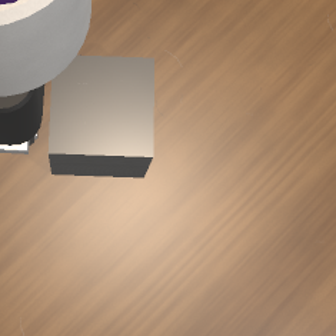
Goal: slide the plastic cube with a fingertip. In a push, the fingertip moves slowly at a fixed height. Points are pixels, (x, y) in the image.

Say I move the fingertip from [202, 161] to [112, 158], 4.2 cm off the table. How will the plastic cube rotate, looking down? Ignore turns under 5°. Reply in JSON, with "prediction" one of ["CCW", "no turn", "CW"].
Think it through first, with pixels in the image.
In the image, it goes mostly left.
The center of mass is at [100, 119]. Projected to the push's height, it's at [101, 112].
The push's line passes below the center of mass.
Pushing left, below the center of mass, turns it clockwise.
Answer: {"prediction": "CW"}
